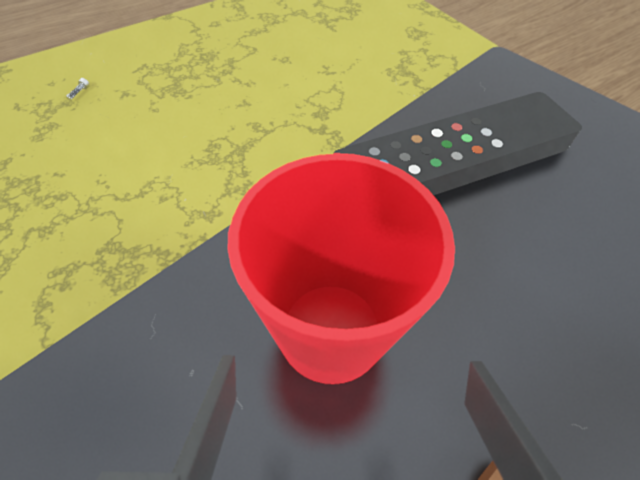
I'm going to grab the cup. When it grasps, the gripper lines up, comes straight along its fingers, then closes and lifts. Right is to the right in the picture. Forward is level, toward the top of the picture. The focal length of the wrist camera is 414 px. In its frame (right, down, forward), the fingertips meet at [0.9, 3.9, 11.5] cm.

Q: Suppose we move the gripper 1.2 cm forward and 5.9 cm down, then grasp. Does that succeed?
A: No.
